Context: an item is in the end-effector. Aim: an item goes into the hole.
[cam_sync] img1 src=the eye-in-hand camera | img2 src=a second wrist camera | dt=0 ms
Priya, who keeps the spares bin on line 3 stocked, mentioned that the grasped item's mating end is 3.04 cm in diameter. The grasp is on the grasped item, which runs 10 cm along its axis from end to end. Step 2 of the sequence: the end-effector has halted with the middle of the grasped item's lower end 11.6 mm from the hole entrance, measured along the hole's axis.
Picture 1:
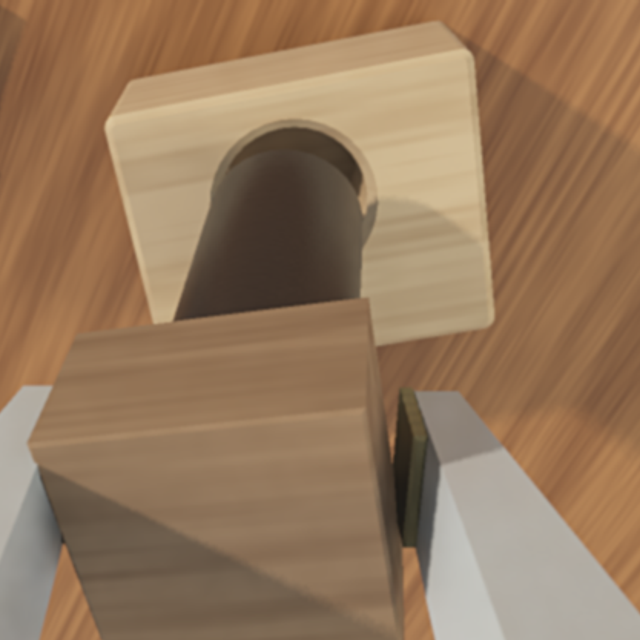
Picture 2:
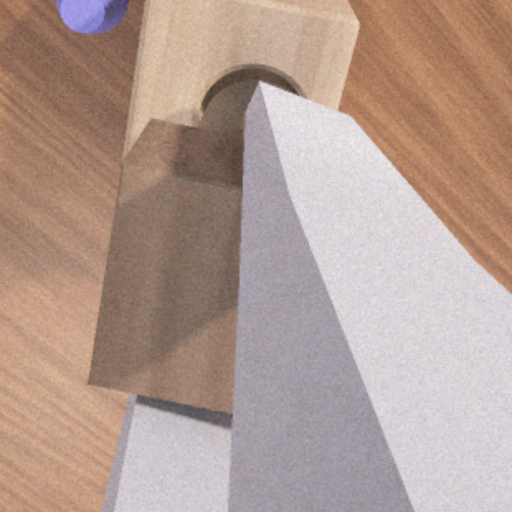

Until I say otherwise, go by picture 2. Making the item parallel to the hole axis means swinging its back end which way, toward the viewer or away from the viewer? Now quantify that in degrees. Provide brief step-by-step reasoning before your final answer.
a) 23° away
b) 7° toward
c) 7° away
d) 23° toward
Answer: Leading end at [255, 131]
50 mm back along its center line: [245, 194]
If it were straight, that would be at [261, 219]
The difference has a component of 24.9 px toward the viewer
At about 4.05 px/mm, that's 24.9 / 4.05 = 6.1 mm
Its back end leans asin(6.1 / 50) = 7° that way, so its leading end points away from the viewer
Final answer: c
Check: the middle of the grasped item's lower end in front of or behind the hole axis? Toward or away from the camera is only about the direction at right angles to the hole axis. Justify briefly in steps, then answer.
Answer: Picture 2: leading end at [255, 131], hole at [251, 121]
Picture 1: leading end at [286, 221], hole at [293, 204]
Let g be the gap along the axis, d the offset away from picture 2's camera, and s the offset to the right in picture 2
s ≈ 1.0 mm
In picture 2 it looks 3.0 mm out along the axis: 0.37 g + 0.93 d - 0.01 s = 3.0
In picture 1 it looks 3.0 mm out along the axis: 0.29 g - 0.34 d - 0.9 s = 3.0
Solving: g = 11.8 mm, d = -1.4 mm
Final answer: In front
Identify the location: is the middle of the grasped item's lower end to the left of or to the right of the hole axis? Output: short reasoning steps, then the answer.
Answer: Leading end at [255, 131], hole at [251, 121]
Gap along the axis ≈ 11.6 mm
Pushed straight in, it lands at [254, 116]
Its miss has a component of 3.3 px to the right
Scale that way ≈ 3.46 px/mm
Offset = 3.3 / 3.46 = 1.0 mm
Final answer: Right
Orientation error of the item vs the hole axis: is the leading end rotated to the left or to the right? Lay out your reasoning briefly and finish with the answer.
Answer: Leading end at [255, 131]
50 mm back along its center line: [245, 194]
If it were straight, that would be at [261, 219]
The difference has a component of 14.6 px to the left
At about 4.59 px/mm, that's 14.6 / 4.59 = 3.2 mm
Its back end leans asin(3.2 / 50) = 4° that way, so its leading end points to the right
Final answer: Right
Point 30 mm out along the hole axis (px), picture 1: [296, 253]
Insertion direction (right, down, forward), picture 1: [0.02, -0.50, 0.86]
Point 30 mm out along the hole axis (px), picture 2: [254, 164]
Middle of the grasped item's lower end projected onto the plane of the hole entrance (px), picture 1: [285, 203]
